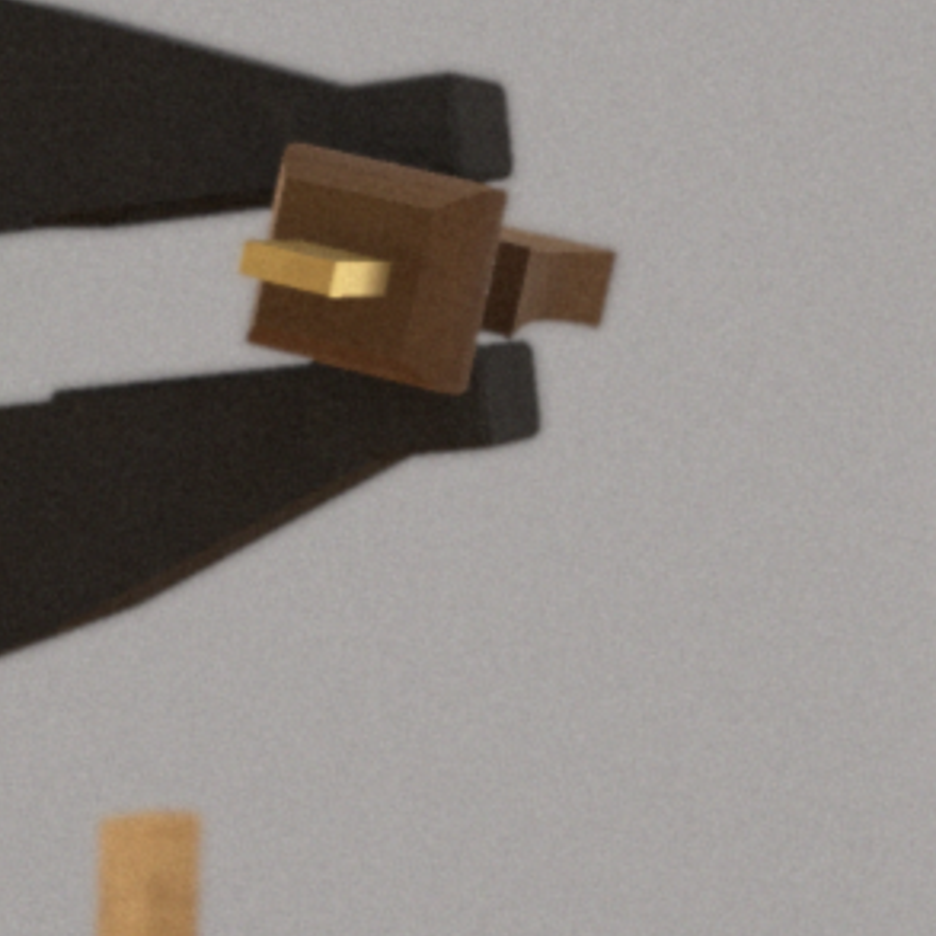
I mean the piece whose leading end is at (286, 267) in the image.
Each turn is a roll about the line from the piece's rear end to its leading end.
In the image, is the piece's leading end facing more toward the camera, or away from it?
toward
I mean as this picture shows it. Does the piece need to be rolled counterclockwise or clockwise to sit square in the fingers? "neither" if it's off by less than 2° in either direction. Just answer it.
counterclockwise
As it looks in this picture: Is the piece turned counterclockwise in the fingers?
no
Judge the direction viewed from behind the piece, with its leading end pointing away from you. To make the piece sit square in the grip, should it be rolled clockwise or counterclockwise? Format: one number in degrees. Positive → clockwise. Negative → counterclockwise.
19
